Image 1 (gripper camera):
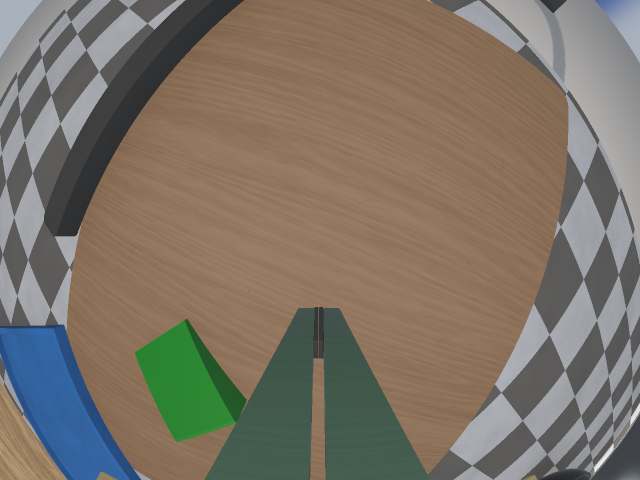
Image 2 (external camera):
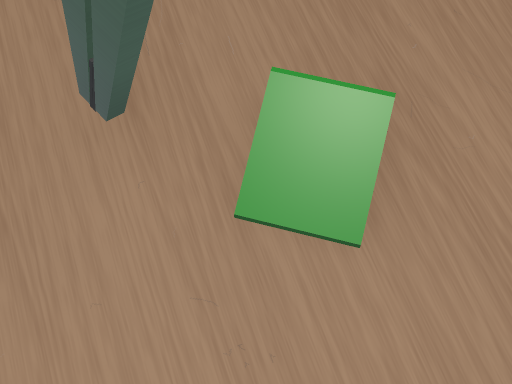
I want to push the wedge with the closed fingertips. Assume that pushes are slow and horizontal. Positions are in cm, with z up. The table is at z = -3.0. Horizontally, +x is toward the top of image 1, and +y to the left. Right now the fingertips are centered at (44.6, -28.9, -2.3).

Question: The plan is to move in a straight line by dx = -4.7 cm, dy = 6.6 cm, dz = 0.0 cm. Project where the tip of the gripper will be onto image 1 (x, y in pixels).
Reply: (192, 392)

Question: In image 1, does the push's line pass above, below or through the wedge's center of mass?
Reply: Through it

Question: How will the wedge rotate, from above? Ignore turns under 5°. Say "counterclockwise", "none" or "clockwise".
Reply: none

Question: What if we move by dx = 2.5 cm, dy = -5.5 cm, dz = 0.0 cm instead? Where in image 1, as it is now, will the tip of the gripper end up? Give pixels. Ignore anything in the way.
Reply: (442, 254)
